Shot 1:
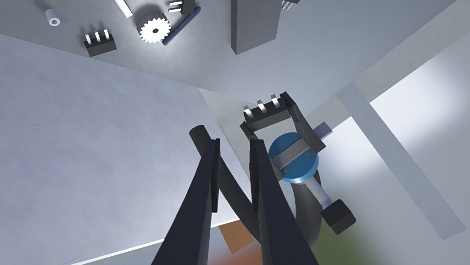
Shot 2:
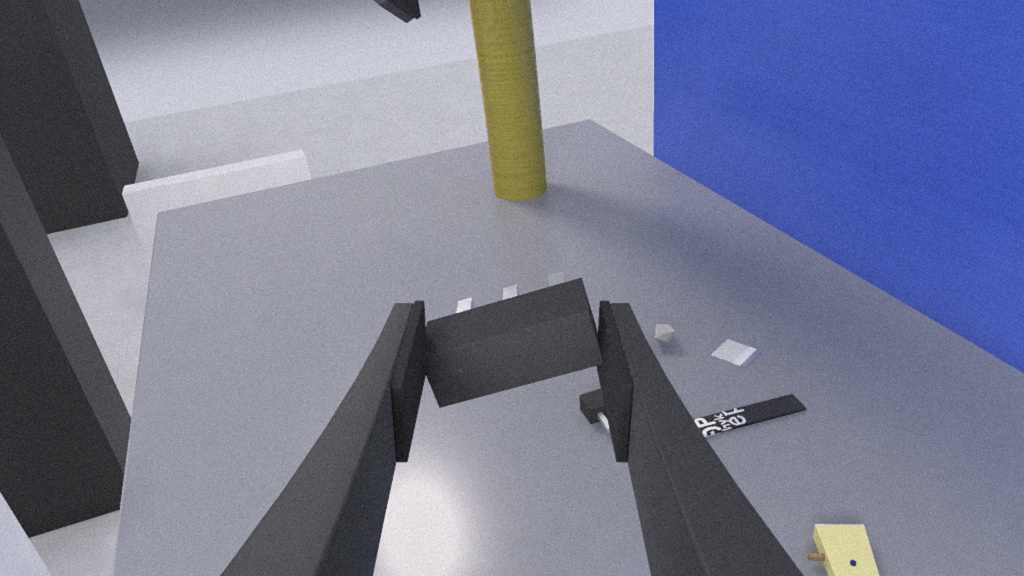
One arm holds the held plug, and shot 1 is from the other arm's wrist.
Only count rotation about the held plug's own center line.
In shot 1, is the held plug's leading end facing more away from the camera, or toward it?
toward
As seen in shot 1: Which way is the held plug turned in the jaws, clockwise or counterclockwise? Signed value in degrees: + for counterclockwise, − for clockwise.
-17
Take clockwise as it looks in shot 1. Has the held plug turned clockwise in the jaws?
yes
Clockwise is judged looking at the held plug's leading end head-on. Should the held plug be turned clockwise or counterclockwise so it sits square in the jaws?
counterclockwise
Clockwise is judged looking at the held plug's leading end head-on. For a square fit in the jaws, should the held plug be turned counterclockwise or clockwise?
counterclockwise
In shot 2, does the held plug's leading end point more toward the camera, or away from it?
away
